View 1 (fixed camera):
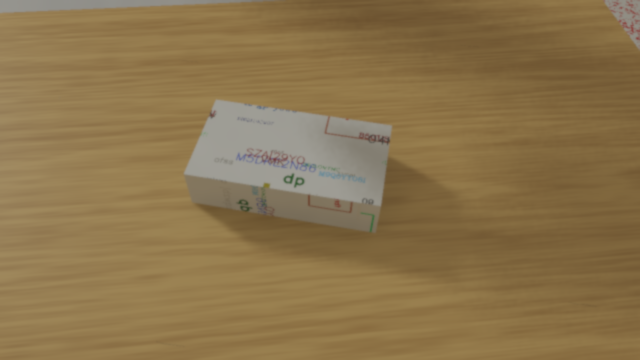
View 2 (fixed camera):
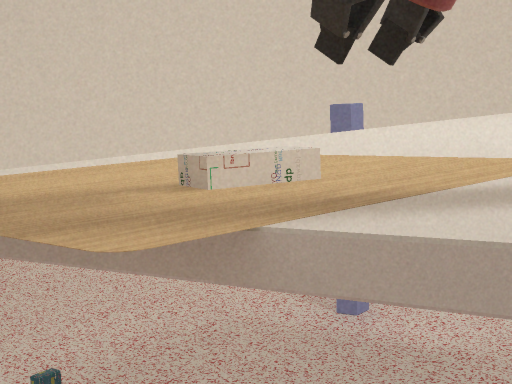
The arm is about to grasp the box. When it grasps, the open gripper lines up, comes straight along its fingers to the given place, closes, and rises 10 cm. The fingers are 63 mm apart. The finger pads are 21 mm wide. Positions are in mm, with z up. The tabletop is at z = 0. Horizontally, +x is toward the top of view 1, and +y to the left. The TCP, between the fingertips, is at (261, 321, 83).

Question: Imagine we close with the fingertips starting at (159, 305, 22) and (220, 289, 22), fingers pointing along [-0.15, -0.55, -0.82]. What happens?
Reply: It's held firmly, and lifts cleanly.
